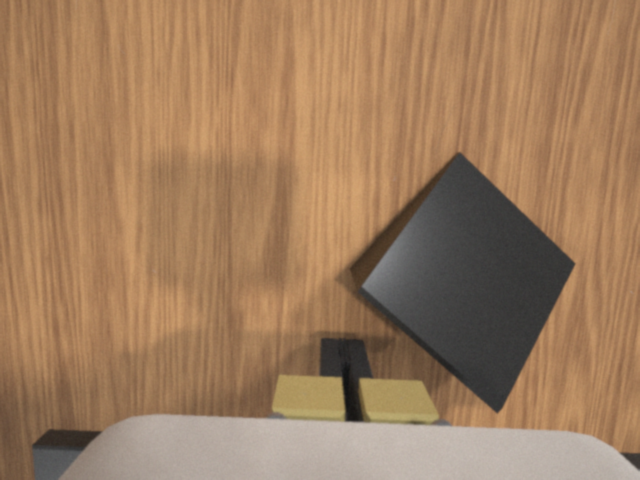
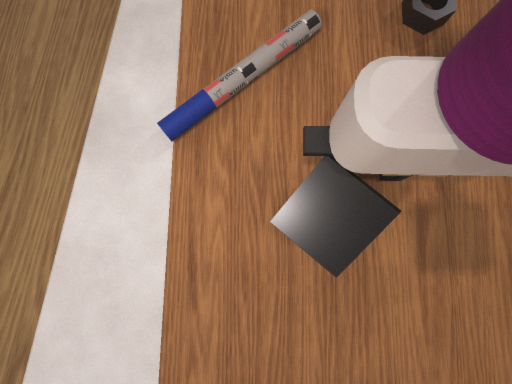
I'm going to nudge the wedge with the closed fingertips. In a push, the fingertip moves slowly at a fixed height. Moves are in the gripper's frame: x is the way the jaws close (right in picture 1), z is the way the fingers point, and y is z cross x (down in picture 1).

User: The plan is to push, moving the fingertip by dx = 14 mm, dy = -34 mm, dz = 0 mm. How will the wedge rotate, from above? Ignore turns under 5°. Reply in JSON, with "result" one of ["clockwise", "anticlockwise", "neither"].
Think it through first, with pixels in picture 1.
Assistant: The push goes from [340, 364] to [386, 273].
In picture 1, it goes mostly up.
The center of mass is at [454, 287].
The push's line passes left of the center of mass.
Pushing up, left of the center of mass, turns it clockwise.
Answer: {"result": "clockwise"}
